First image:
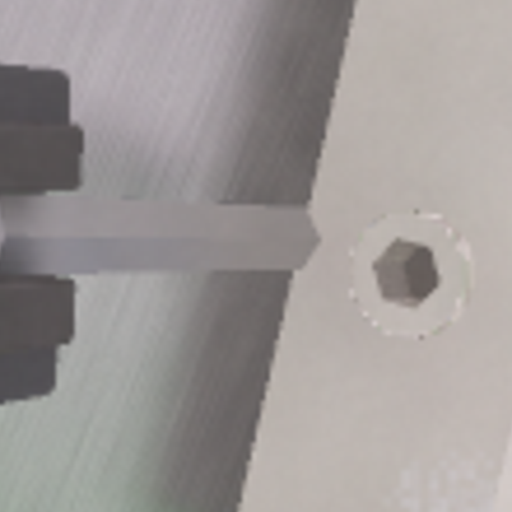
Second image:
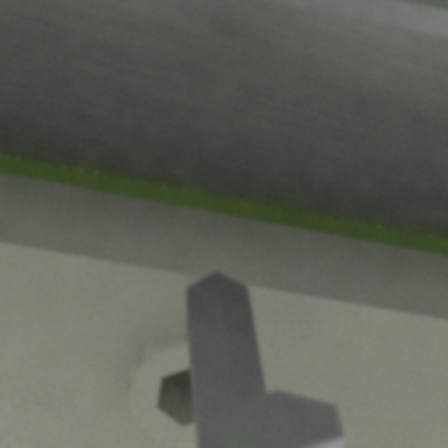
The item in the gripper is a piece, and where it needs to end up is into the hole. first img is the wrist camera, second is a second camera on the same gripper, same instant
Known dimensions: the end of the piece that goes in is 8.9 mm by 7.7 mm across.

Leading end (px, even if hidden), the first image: (290, 237)
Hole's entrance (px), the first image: (406, 273)
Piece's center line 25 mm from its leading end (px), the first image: (201, 236)
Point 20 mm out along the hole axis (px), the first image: (343, 275)
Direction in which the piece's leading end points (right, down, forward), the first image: [0.50, 0.05, 0.87]
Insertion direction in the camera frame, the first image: [0.50, 0.05, 0.87]
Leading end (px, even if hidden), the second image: (216, 302)
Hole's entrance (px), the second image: (189, 396)
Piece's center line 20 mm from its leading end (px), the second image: (226, 377)
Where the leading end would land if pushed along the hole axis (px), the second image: (215, 294)
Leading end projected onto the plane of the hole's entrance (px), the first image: (298, 237)
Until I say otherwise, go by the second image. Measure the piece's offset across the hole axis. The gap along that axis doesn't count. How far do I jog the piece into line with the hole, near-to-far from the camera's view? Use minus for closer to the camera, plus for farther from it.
+14.4 mm
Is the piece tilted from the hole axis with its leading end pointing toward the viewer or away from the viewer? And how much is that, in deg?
0.0°
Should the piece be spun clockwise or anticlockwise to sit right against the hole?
clockwise
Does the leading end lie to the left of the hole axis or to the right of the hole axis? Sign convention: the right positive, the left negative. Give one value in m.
0.0048
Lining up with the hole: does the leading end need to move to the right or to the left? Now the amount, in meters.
0.0048 m left
